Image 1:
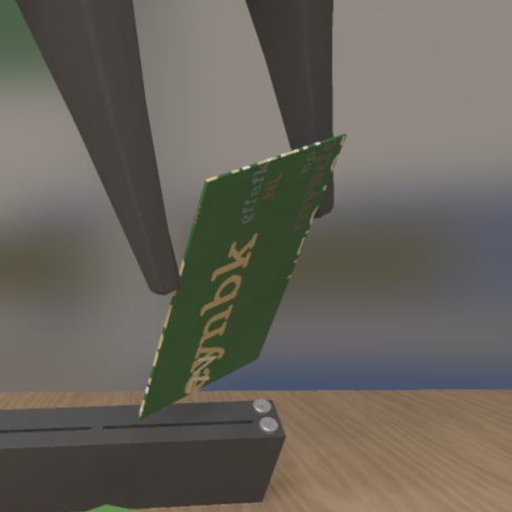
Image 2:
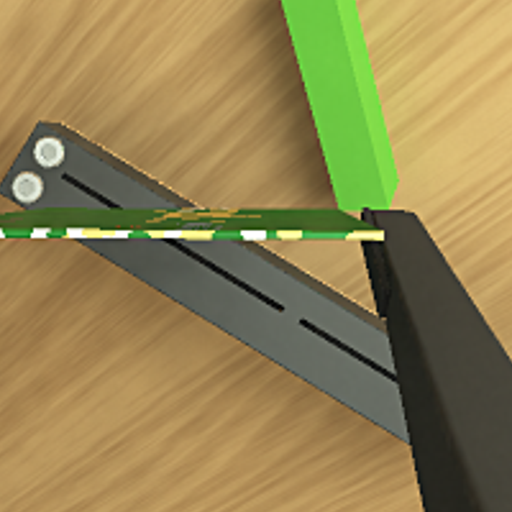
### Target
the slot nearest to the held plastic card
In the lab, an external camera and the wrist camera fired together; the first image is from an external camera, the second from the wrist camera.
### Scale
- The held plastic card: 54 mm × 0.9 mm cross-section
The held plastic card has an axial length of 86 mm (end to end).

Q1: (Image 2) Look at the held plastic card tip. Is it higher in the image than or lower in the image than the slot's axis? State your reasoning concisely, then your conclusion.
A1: Tip at [190, 210], slot at [172, 242]
Gap along the axis ≈ 29.1 mm
Pushed straight in, it lands at [192, 202]
Its miss has a component of 40.3 px up in the image
Scale that way ≈ 4.75 px/mm
Offset = 40.3 / 4.75 = 8.5 mm
Answer: higher
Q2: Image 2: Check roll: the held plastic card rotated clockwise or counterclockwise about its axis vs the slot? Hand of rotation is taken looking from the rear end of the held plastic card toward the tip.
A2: counterclockwise
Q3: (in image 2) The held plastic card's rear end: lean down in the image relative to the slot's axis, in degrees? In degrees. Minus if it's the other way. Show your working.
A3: Tip at [190, 210]
50 mm back along its center line: [163, 221]
If it were straight, that would be at [186, 233]
The difference has a component of 12.1 px up in the image
At about 7.18 px/mm, that's 12.1 / 7.18 = 1.7 mm
Its rear end leans asin(1.7 / 50) = 2° that way, so its tip points down in the image
Answer: -2
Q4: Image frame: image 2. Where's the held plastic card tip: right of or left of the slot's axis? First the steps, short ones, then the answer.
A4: Tip at [190, 210], slot at [172, 242]
Gap along the axis ≈ 29.1 mm
Pushed straight in, it lands at [192, 202]
Its miss has a component of 19.5 px right
Scale that way ≈ 4.75 px/mm
Offset = 19.5 / 4.75 = 4.1 mm
Answer: right
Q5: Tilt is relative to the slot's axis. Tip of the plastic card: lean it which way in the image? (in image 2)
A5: Left
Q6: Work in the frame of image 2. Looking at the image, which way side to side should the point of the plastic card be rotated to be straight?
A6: Left
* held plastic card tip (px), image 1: [200, 387]
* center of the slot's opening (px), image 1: [178, 424]
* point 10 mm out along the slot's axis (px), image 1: [183, 405]
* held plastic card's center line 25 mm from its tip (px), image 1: [220, 330]
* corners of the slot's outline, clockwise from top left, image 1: [104, 426], [250, 420], [251, 423], [105, 429]
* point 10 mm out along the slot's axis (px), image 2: [171, 246]
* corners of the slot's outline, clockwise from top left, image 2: [67, 174], [281, 305], [277, 310], [64, 180]
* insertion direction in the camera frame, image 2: [0.02, 0.01, 1.00]
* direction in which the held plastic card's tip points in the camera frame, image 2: [0.09, 0.05, 1.00]
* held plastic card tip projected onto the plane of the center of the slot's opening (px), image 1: [186, 445]
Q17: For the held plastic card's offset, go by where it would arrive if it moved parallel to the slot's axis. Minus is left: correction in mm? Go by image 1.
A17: -4.3 mm
